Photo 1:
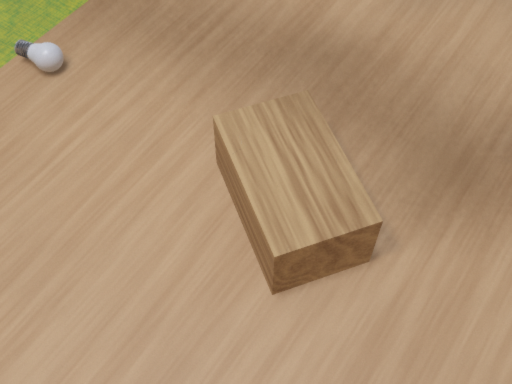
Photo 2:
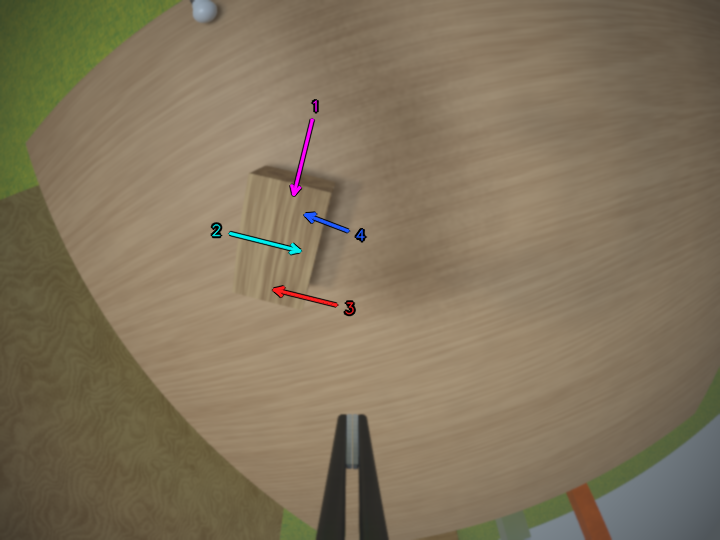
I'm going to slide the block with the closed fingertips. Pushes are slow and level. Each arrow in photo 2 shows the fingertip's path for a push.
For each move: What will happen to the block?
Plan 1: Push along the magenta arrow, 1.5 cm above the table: It slides along with almost no turn.
